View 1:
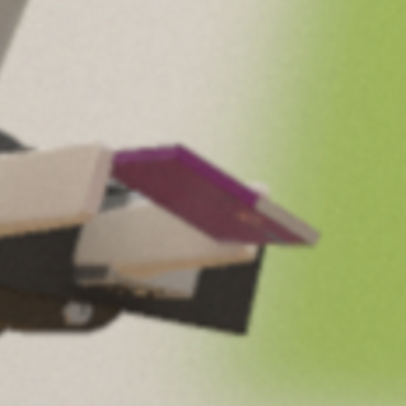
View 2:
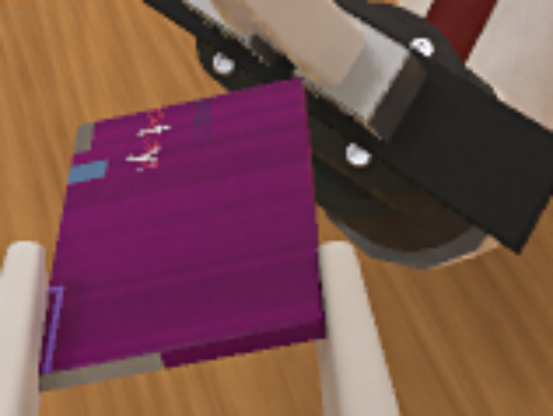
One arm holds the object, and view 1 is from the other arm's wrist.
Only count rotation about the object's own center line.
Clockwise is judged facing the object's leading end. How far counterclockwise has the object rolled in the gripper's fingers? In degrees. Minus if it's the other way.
-16
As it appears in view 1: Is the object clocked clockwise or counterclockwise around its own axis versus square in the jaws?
clockwise
